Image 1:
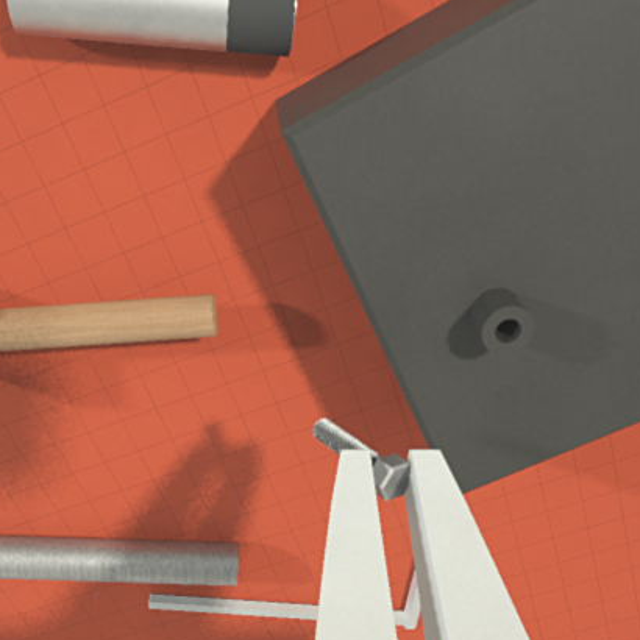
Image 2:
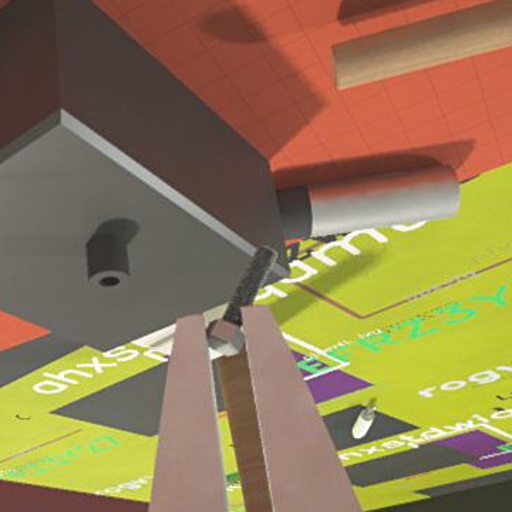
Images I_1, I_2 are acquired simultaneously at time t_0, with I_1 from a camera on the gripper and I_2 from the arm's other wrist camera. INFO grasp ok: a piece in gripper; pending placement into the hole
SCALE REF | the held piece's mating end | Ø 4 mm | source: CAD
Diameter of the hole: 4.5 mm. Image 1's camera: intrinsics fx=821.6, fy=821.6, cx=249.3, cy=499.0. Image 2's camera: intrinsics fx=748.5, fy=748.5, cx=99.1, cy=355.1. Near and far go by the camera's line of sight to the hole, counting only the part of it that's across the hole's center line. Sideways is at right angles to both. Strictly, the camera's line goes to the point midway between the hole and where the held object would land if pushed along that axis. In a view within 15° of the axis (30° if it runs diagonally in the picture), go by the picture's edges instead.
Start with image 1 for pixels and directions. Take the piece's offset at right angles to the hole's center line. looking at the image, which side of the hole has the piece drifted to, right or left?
left
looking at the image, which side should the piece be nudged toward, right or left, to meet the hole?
right
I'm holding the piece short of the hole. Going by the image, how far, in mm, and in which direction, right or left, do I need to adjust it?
35.6 mm, right
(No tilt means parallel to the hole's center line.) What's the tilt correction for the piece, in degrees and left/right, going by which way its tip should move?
29° right
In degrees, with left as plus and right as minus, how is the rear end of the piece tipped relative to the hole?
-29°
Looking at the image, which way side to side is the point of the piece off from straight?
Left
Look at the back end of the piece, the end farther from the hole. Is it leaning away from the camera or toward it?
Away
